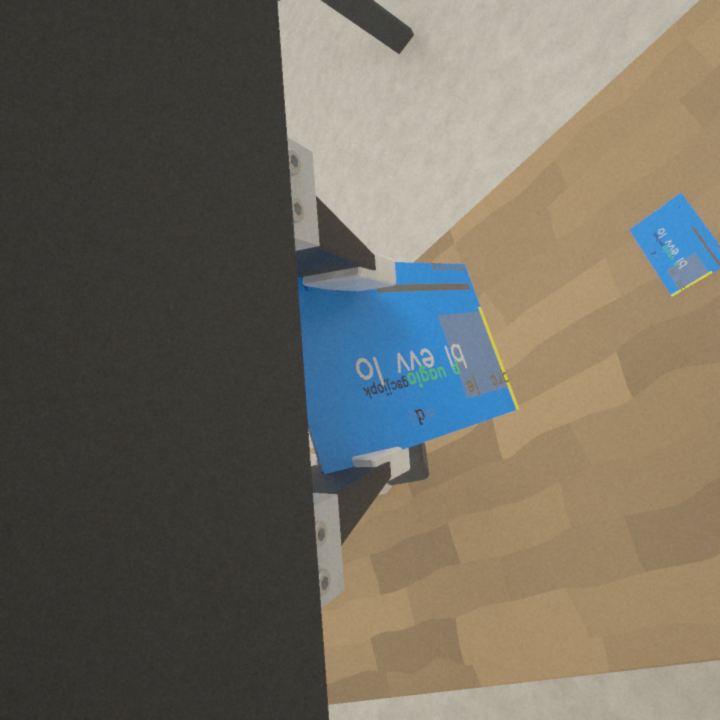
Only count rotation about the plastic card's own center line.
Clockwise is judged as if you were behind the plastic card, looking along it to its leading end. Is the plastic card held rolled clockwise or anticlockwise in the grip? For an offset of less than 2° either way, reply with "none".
anticlockwise
